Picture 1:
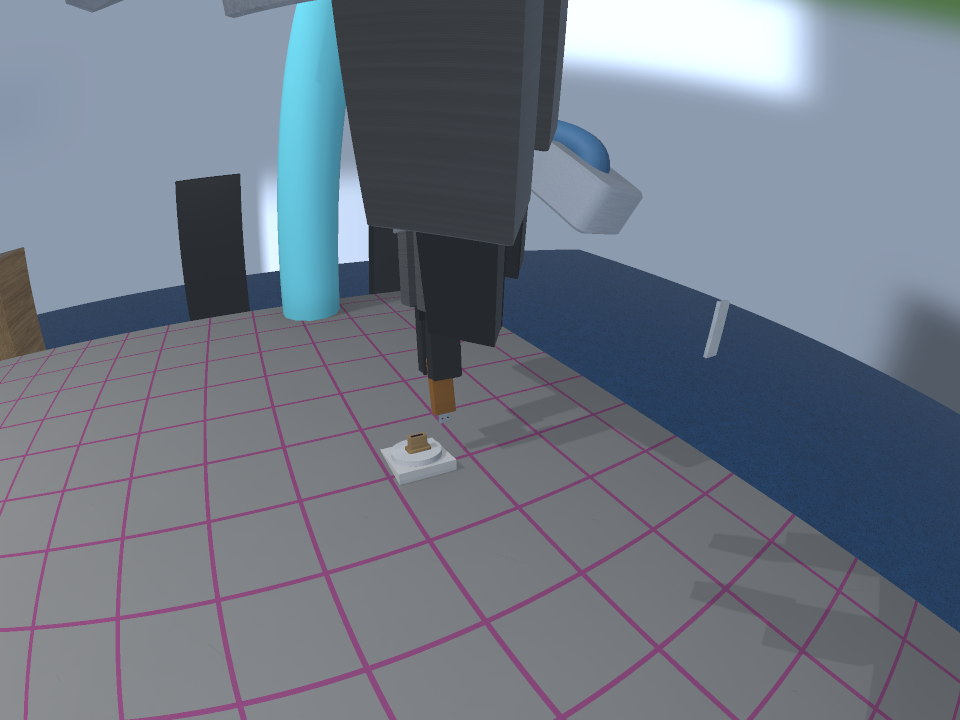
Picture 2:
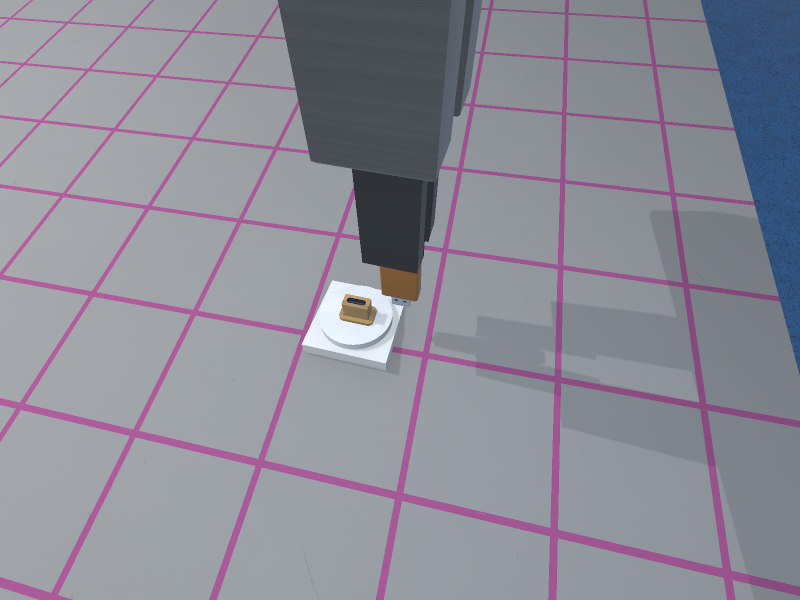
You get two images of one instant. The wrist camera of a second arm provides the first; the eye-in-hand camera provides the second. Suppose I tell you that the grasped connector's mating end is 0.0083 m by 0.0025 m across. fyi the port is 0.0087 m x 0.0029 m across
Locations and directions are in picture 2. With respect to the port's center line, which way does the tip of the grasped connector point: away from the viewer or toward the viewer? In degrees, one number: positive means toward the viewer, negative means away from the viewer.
2
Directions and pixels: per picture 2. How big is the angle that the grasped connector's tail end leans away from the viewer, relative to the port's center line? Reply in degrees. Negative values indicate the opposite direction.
2
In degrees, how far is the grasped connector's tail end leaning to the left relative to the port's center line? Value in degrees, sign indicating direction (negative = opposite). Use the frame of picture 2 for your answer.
1
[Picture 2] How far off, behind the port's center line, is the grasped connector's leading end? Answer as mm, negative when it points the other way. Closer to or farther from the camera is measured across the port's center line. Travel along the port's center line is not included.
-6.8
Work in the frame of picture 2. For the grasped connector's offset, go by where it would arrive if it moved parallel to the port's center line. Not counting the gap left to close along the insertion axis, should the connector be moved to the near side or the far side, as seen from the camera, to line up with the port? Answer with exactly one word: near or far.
far
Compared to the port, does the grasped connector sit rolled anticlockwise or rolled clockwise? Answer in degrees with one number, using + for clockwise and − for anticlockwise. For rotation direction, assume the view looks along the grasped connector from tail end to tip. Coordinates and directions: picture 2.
1
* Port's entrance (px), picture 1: (416, 435)
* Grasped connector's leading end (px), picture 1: (444, 421)
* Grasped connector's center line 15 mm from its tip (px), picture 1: (442, 400)
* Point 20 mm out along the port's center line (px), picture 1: (414, 406)
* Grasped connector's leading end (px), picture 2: (401, 303)
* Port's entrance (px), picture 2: (356, 301)
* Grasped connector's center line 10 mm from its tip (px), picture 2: (401, 287)
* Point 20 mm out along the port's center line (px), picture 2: (351, 270)
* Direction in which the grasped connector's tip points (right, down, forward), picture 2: [0.02, 0.65, 0.76]
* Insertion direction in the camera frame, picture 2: [0.00, 0.62, 0.79]
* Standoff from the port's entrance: 4.9 mm
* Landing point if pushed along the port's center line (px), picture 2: (401, 310)
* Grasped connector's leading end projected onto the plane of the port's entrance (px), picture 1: (445, 428)
